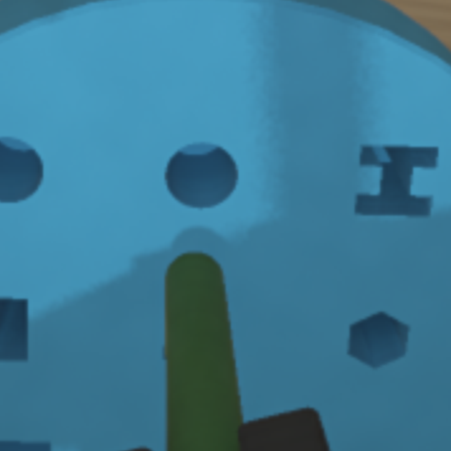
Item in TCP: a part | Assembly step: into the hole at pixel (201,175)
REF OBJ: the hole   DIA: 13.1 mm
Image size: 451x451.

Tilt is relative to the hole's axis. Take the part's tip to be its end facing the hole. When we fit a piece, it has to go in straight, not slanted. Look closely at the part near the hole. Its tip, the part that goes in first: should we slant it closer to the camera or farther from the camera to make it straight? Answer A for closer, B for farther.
A

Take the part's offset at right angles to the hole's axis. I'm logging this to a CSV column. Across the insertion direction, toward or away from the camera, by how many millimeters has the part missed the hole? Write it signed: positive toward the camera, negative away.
-13

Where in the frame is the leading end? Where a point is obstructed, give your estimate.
(194, 276)

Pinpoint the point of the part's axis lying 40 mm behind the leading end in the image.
(204, 417)

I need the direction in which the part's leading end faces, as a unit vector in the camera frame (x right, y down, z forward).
[0.03, -0.19, 0.98]

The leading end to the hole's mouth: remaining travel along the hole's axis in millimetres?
12 mm

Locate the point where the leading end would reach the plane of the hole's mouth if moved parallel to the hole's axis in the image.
(191, 240)
